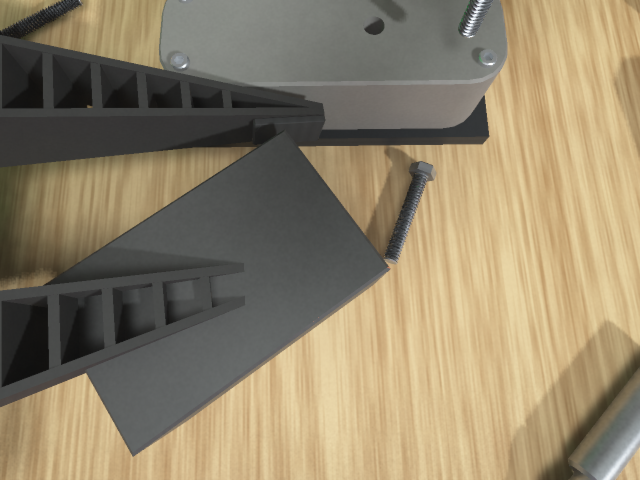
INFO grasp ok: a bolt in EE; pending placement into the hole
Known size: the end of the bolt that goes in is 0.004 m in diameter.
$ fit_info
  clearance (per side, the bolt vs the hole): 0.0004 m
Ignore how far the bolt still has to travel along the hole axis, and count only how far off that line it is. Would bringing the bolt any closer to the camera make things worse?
Yes
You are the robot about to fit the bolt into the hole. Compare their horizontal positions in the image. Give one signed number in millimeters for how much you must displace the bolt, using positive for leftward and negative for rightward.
+19.1 mm
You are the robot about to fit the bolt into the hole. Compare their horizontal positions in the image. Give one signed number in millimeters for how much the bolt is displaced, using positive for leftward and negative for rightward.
-19.1 mm
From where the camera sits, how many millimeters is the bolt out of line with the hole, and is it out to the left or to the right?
19.1 mm, to the right
